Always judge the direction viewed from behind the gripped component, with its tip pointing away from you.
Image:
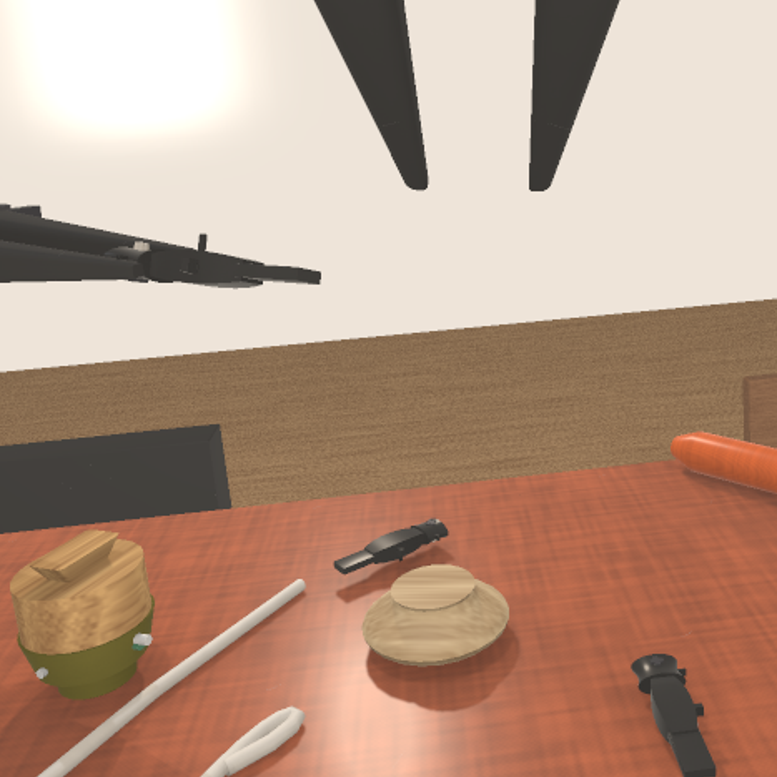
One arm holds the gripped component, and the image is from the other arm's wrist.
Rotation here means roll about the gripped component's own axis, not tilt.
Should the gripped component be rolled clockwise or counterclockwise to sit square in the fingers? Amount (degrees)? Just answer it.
Clockwise, 17.5°

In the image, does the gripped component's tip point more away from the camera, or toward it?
Toward
